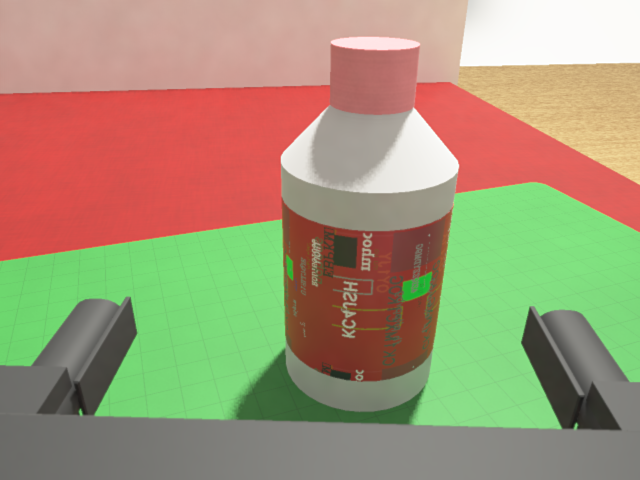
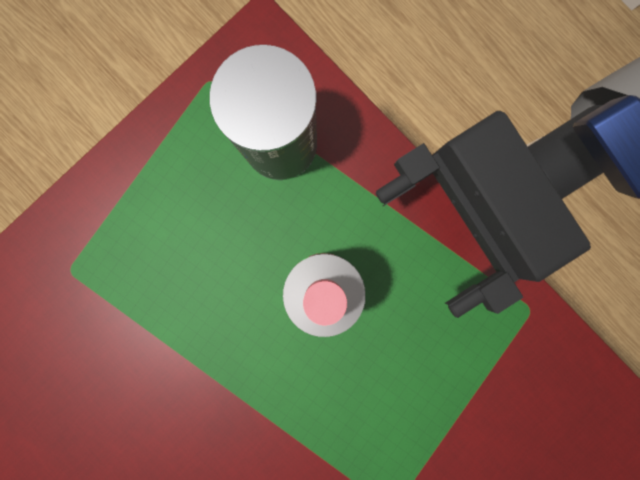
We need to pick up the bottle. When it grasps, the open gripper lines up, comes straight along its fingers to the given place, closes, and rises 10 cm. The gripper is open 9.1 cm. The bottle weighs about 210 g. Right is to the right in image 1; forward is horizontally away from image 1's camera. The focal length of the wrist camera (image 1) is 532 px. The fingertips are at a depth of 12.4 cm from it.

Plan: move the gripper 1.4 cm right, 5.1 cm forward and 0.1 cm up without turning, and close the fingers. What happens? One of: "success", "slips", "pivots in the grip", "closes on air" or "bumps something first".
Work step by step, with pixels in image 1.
Open fingertips: [229, 217] and [515, 223]
Their height above the table: 7.7 cm
Way in: clear.
The fingers overlap it by 0.6 cm from their tips.
They meet a corner or a slope.
That's too steep for friction to hold.
Answer: slips
